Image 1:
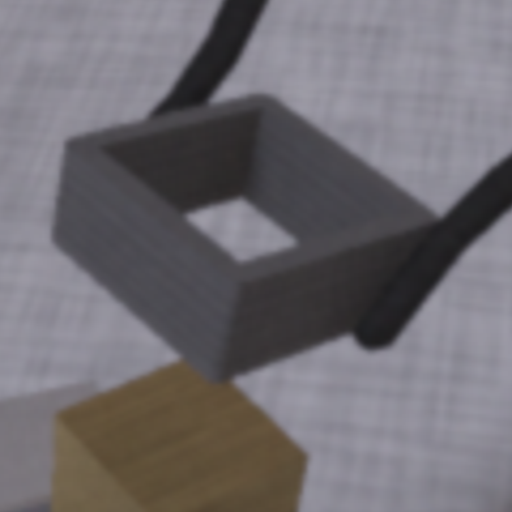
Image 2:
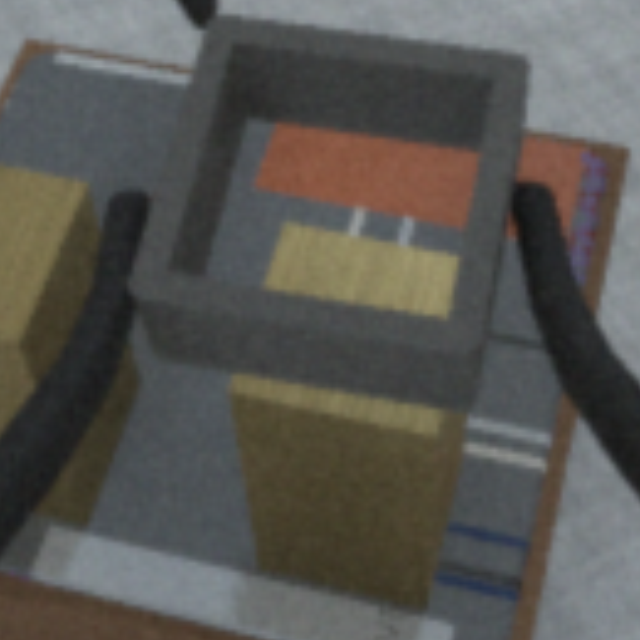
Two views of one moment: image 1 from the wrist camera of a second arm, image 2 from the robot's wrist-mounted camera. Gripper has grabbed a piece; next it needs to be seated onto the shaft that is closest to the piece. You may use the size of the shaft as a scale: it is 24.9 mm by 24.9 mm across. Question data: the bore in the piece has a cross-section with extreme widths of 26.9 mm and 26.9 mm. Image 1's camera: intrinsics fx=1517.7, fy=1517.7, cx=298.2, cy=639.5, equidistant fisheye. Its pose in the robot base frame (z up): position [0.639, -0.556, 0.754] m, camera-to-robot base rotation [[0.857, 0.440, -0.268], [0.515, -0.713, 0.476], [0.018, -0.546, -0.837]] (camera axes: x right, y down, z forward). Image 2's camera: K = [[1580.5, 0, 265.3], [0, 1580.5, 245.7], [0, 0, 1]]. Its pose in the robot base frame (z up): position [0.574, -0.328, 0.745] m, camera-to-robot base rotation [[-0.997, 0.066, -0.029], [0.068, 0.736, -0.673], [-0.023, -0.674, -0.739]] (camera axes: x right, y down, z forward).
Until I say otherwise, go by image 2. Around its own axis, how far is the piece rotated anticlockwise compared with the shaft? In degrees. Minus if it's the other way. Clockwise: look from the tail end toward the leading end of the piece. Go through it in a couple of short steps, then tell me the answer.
Across its leading end, its midline runs from (189, 219) to (501, 268)
Matched to the shaft, that would run from (191, 213) to (499, 274)
So it's rolled about 3° anticlockwise
Answer: 3

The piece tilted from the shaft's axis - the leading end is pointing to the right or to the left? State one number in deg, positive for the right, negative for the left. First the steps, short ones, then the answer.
Leading end at (342, 243)
10 mm back along its center line: (337, 195)
If it were straight, that would be at (339, 187)
The difference has a component of 3.0 px to the left
At about 10.03 px/mm, that's 3.0 / 10.03 = 0.3 mm
Its tail end leans asin(0.3 / 10) = 2° that way, so its leading end points to the right
Answer: 2

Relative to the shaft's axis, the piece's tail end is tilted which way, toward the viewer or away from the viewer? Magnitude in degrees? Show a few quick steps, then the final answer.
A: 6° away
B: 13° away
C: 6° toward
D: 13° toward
If it were straight, the piece would be seen about 34° from end-on
It's seen about 28° from end-on
Its tail end leans 34 - 28 = 6° toward the viewer, so its leading end points away from the viewer
Answer: C

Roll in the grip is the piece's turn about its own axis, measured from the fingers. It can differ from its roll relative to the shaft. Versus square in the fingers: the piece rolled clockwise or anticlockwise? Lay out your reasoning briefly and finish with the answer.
Across its leading end, its midline runs from (189, 219) to (501, 268)
Square in the fingers, that would run from (184, 250) to (502, 236)
So it's rolled about 13° clockwise
Answer: Clockwise

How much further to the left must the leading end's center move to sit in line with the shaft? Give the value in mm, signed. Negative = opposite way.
-1.3

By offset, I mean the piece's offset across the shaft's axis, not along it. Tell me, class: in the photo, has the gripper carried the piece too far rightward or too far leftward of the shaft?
It has carried it too far leftward.

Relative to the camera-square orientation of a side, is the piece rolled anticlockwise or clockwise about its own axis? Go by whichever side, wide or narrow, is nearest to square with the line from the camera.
Clockwise

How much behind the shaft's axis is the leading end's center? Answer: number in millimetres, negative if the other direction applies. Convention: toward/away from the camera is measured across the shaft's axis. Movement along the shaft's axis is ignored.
-5.2

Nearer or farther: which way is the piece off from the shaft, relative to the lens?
Nearer
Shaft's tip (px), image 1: (181, 433)
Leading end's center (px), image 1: (230, 274)
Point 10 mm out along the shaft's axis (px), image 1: (187, 378)
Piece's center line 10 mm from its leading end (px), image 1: (245, 208)
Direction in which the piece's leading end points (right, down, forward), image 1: [-0.22, 0.66, 0.72]
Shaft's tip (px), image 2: (356, 324)
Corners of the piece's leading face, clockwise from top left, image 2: (226, 90), (525, 132), (474, 417), (148, 359)
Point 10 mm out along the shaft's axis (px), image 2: (355, 279)
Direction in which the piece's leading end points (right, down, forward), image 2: [0.09, 0.47, 0.88]
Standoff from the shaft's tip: 25.0 mm
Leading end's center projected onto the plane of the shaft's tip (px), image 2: (347, 362)
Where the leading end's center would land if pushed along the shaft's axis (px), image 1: (211, 418)

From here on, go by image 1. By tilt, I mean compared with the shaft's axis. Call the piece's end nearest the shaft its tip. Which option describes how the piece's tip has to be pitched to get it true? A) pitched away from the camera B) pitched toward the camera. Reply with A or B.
A

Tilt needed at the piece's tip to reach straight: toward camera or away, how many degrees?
Away, 4°
